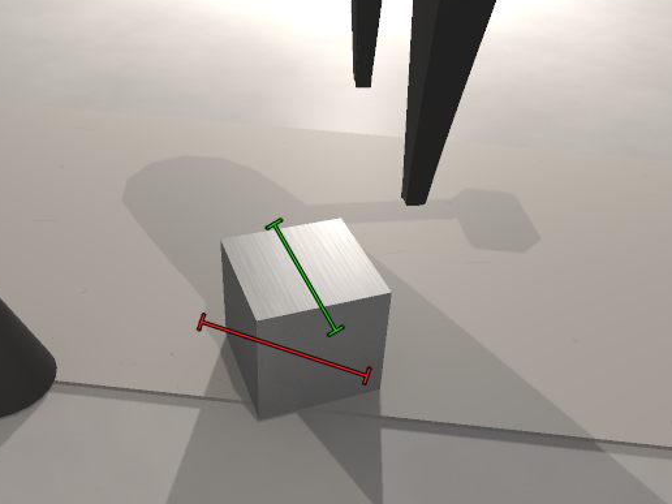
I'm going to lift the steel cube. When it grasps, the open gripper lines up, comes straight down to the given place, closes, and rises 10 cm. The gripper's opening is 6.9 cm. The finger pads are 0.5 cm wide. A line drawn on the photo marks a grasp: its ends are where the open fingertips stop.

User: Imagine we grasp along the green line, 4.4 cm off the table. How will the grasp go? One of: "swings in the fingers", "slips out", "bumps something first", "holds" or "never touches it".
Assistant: holds
